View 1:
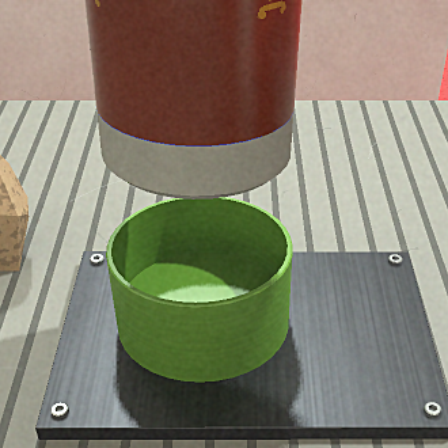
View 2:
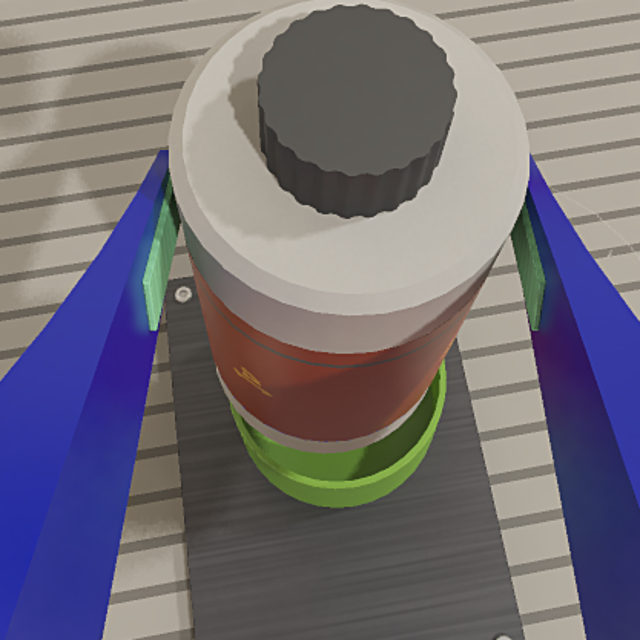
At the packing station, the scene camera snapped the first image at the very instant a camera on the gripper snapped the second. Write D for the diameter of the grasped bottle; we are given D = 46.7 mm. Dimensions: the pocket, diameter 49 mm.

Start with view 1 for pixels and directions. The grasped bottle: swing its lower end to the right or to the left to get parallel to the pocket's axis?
right
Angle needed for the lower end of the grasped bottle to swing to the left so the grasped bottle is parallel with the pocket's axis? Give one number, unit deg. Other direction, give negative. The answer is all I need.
-2
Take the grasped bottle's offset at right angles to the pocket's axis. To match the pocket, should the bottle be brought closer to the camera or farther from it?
Farther
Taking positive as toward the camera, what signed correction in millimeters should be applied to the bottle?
-2 mm
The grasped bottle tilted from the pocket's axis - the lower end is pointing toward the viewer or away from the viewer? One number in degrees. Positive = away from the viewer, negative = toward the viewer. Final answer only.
-3
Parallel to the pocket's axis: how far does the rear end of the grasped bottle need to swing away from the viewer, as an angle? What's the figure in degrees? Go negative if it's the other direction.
-3
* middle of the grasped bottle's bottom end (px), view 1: [197, 156]
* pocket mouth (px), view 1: [199, 245]
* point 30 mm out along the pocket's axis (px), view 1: [194, 148]
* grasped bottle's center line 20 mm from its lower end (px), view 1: [195, 77]
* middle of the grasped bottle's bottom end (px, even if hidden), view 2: [325, 342]
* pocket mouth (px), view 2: [336, 375]
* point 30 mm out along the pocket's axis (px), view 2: [335, 336]
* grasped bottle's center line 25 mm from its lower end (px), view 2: [330, 304]
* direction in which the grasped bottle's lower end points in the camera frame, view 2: [-0.05, 0.44, 0.90]
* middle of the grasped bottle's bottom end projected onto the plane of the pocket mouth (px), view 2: [327, 379]
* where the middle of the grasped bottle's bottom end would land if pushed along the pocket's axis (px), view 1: [201, 250]
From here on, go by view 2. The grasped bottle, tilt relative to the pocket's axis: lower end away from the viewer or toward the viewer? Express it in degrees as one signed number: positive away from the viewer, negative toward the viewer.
1
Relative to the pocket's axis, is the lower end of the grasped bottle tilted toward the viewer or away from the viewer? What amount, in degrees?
away, 1°
